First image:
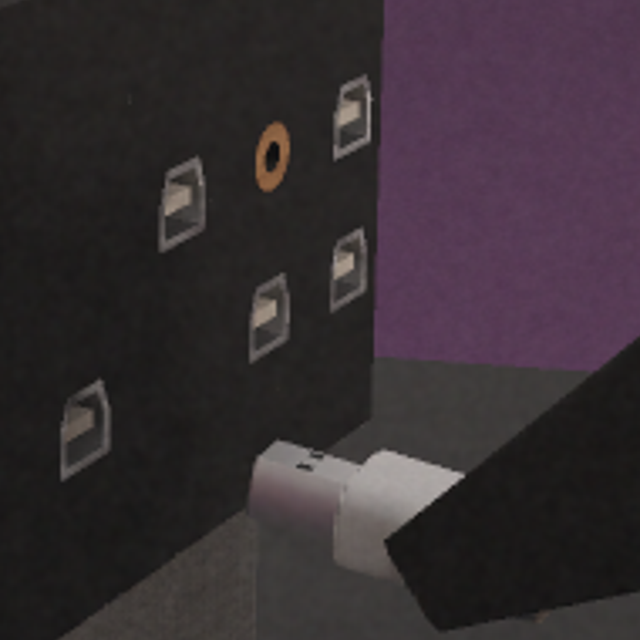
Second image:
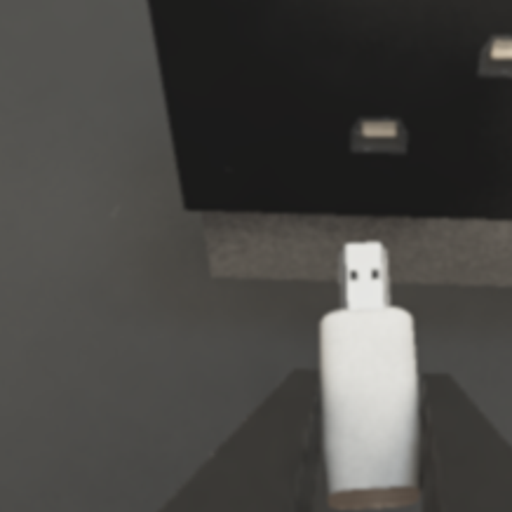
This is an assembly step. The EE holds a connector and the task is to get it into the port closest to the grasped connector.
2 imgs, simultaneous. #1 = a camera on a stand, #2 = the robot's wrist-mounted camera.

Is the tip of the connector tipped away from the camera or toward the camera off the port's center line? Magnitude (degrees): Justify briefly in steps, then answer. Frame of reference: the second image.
Tip at [362, 252]
30 mm back along its center line: [371, 445]
If it were straight, that would be at [354, 435]
The difference has a component of 11.3 px away from the camera
At about 3.16 px/mm, that's 11.3 / 3.16 = 3.6 mm
Its rear end leans asin(3.6 / 30) = 7° that way, so its tip points toward the camera
Answer: Toward, 7°

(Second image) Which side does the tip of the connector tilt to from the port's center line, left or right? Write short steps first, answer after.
Tip at [362, 252]
30 mm back along its center line: [371, 445]
If it were straight, that would be at [354, 435]
The difference has a component of 17.2 px right
At about 6.86 px/mm, that's 17.2 / 6.86 = 2.5 mm
Its rear end leans asin(2.5 / 30) = 5° that way, so its tip points left
Answer: Left

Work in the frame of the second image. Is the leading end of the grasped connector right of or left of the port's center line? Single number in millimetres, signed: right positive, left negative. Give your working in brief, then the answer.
Tip at [362, 252], port at [379, 135]
Gap along the axis ≈ 25.9 mm
Pushed straight in, it lands at [367, 134]
Its miss has a component of 11.1 px left
Scale that way ≈ 5.19 px/mm
Offset = 11.1 / 5.19 = 2.1 mm
Answer: -2.1

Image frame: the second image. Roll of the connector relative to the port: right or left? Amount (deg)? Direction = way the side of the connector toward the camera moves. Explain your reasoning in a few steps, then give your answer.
Across its tip, its midline runs from [339, 253] to [386, 251]
Matched to the port, that would run from [339, 253] to [386, 251]
So it's rolled about 0°
Answer: 0°
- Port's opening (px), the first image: [84, 427]
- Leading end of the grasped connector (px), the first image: [262, 475]
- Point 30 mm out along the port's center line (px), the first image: [302, 479]
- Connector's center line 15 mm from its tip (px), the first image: [380, 513]
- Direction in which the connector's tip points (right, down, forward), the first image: [-0.90, -0.27, 0.34]
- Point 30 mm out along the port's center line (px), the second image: [374, 275]
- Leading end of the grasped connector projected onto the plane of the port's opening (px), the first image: [74, 431]

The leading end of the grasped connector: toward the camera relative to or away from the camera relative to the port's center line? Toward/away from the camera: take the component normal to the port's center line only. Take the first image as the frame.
Toward

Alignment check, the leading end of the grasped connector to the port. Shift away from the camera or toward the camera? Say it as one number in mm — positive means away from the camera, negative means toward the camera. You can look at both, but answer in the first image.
2.1

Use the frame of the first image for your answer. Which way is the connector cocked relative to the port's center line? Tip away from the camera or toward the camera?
Toward

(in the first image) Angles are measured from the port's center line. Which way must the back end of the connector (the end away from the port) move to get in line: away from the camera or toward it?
Toward it

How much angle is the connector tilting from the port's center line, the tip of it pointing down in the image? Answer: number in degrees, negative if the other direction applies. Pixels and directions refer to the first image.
-4

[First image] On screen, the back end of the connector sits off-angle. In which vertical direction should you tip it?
Up
